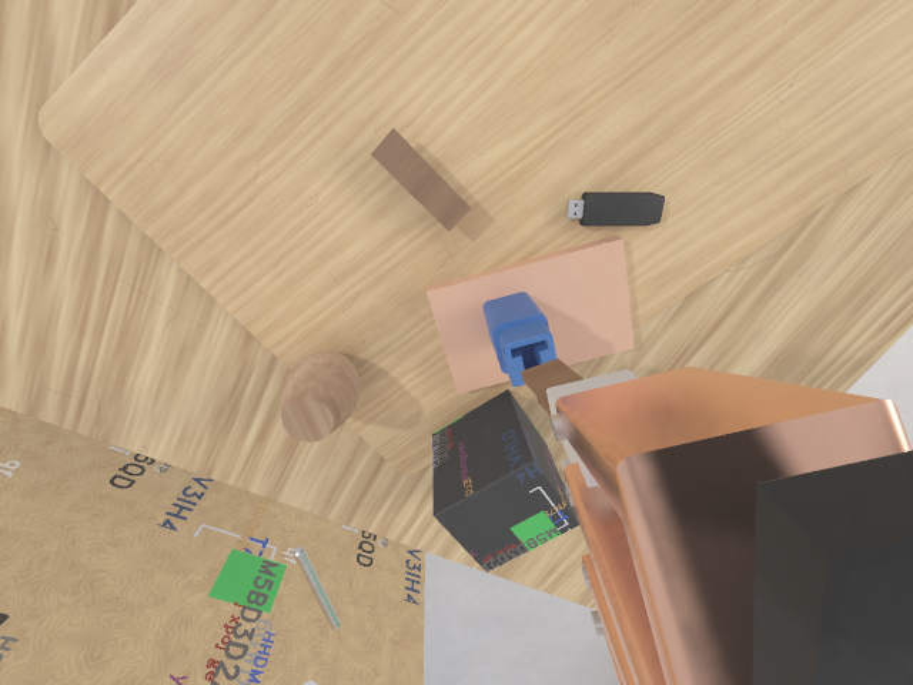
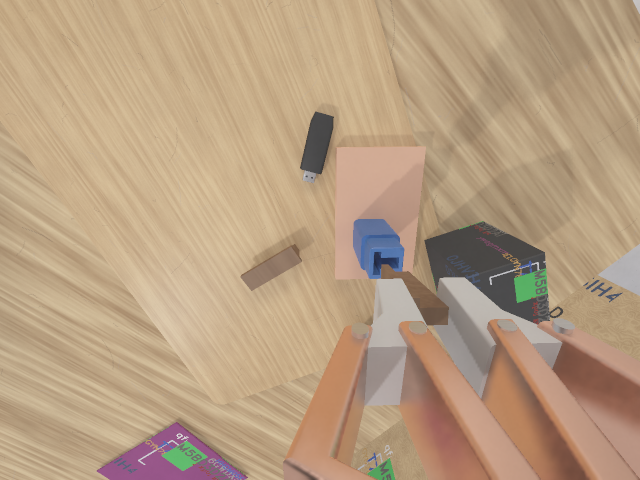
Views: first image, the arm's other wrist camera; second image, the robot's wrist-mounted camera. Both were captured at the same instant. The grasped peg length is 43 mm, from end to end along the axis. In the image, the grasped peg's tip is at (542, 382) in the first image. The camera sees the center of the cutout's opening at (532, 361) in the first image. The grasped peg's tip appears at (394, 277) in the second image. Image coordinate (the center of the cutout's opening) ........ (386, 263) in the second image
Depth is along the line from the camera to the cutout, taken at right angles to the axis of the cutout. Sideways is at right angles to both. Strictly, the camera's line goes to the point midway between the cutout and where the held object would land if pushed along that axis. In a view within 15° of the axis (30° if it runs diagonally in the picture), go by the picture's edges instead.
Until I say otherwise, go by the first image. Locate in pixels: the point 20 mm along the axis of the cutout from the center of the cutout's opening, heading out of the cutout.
(546, 388)
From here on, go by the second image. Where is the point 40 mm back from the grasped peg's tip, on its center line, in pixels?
(425, 313)
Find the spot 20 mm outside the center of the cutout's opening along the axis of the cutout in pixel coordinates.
(397, 281)
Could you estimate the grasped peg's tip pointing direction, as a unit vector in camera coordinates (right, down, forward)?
[-0.02, -0.16, 0.99]
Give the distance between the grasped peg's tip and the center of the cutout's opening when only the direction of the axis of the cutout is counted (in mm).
16 mm
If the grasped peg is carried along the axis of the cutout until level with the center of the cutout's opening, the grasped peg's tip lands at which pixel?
(386, 263)
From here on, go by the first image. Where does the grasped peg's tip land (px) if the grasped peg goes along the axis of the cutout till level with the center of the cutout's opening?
(532, 361)
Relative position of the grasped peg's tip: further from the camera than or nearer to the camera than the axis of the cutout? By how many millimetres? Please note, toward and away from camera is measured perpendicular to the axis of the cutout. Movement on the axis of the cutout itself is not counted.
0 mm
